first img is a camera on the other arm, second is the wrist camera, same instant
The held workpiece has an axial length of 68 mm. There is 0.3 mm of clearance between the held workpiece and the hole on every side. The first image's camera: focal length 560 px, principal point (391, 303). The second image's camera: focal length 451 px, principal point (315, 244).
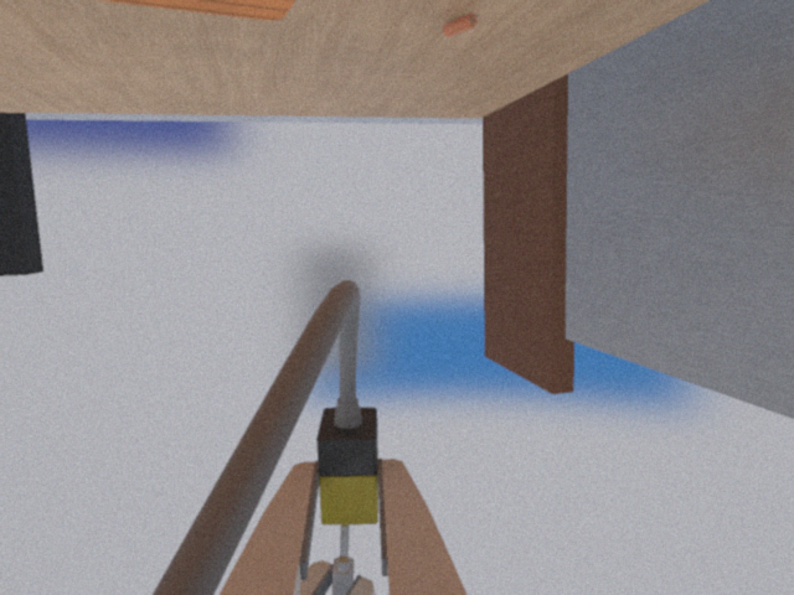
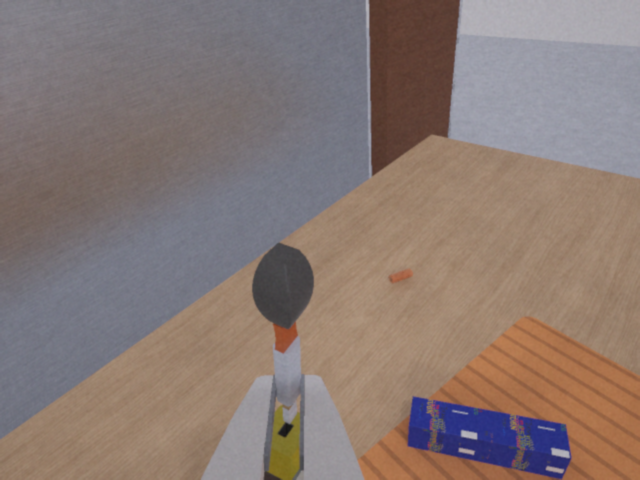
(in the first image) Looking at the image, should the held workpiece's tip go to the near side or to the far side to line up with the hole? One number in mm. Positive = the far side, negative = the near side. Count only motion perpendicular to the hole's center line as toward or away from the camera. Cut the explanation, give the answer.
-1
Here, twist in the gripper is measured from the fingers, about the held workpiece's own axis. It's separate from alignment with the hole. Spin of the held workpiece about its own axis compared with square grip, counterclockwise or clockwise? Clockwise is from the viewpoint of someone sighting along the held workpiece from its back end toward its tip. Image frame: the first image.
clockwise
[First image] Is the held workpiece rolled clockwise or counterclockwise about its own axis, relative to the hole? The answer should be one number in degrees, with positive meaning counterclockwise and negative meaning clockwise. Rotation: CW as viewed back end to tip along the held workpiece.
-2
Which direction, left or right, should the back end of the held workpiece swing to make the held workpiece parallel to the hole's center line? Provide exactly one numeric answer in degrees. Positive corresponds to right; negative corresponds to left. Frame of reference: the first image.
4
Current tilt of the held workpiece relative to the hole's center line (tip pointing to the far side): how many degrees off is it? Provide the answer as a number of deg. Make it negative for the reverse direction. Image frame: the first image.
6
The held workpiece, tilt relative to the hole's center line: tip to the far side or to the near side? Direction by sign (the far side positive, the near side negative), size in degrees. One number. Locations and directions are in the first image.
6
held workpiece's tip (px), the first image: (345, 522)
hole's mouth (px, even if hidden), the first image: (351, 504)
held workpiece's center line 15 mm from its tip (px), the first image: (343, 573)
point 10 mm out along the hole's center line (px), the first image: (352, 536)
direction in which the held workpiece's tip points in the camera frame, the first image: [0.05, -0.98, -0.17]
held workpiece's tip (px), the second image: (290, 418)
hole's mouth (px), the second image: (285, 429)
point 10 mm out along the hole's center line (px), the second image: (284, 408)
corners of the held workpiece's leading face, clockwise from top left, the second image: (290, 412), (295, 415), (289, 423), (284, 421)
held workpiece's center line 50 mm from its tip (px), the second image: (284, 307)
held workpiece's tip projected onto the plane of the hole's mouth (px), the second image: (290, 430)
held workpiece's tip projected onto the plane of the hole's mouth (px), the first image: (344, 503)
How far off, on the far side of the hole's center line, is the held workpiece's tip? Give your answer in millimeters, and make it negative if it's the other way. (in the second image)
-1
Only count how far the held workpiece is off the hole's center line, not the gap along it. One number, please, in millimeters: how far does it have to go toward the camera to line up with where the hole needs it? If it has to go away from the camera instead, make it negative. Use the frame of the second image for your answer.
-1 mm
